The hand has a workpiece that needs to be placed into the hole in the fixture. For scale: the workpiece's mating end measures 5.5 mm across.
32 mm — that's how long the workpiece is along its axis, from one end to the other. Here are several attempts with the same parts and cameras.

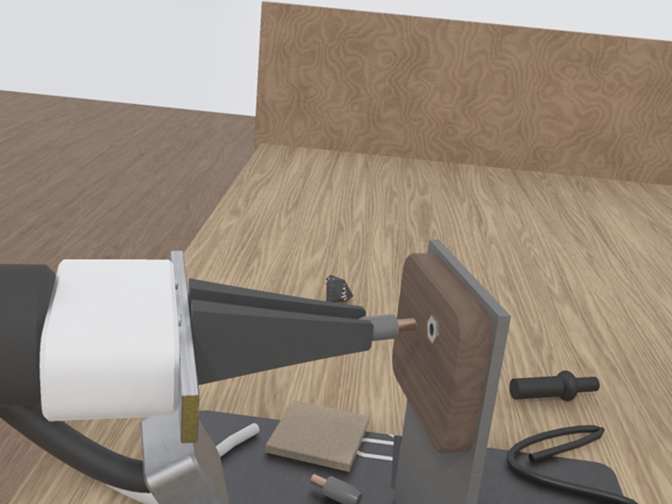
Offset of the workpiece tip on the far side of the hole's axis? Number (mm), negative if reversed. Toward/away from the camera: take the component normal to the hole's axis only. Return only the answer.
2
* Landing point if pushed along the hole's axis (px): (430, 323)

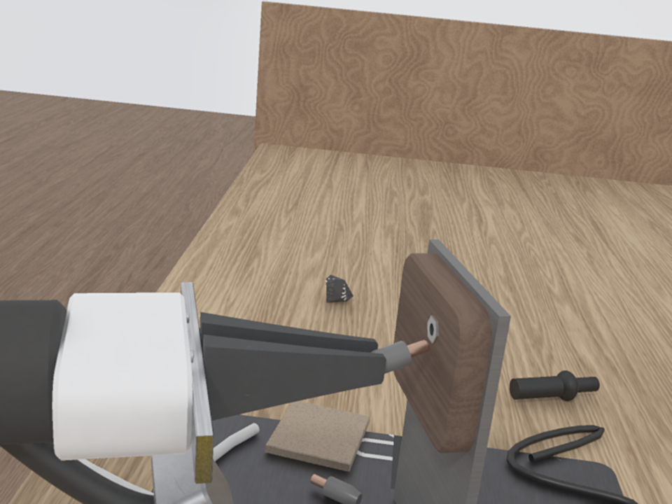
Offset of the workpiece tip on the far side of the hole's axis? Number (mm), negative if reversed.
-2
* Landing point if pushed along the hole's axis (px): (434, 345)

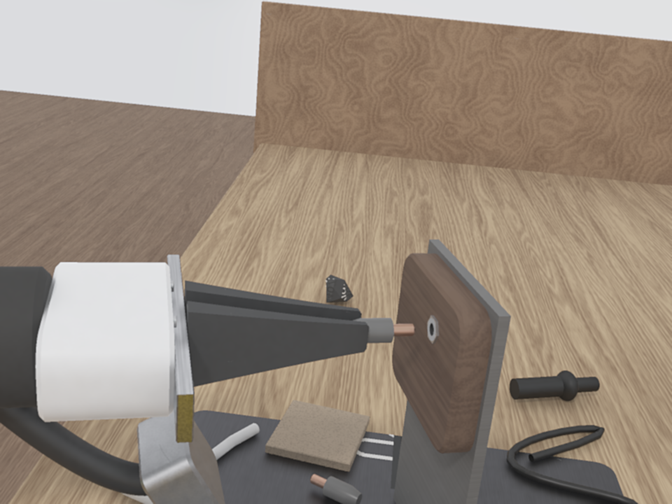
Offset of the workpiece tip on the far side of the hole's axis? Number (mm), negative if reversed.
0
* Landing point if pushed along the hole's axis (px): (431, 329)

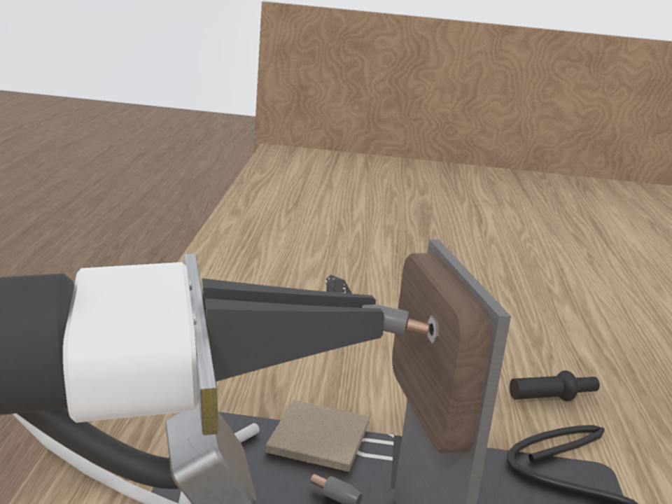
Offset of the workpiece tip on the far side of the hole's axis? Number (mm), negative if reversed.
0
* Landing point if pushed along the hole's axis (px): (431, 329)

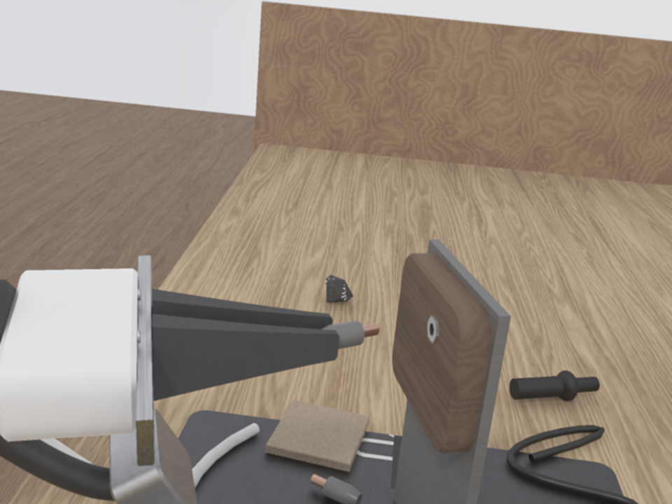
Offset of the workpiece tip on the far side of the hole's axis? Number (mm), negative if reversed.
7
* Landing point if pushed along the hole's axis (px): (426, 328)

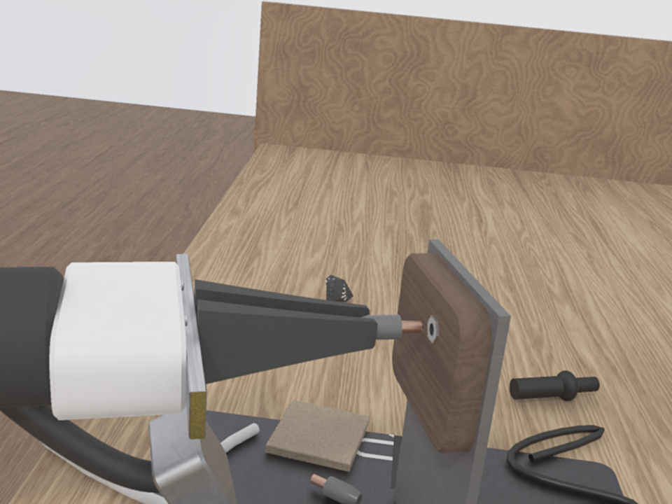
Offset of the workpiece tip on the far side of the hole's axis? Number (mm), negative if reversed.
2
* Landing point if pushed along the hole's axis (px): (430, 326)

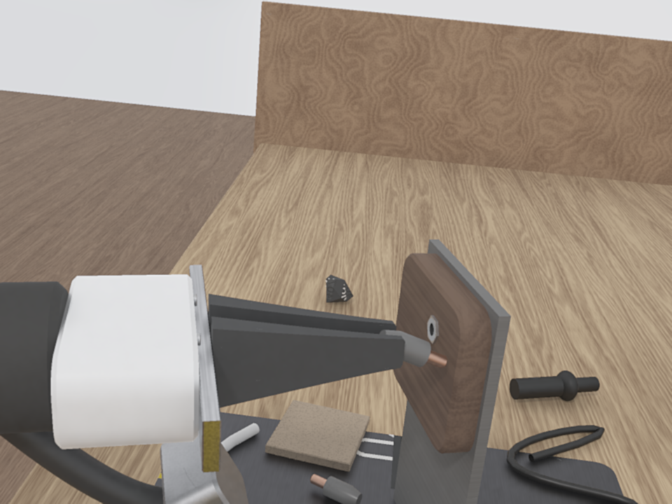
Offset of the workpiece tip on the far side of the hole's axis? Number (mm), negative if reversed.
-20
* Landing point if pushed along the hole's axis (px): (449, 362)

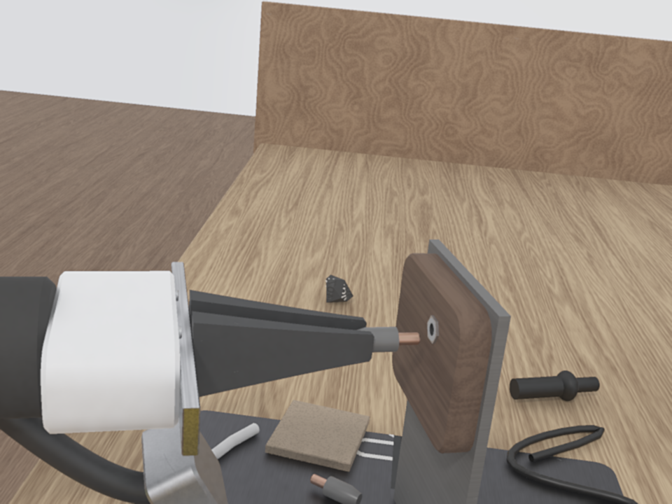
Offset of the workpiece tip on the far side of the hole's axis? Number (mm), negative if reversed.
-1
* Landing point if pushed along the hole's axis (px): (432, 338)
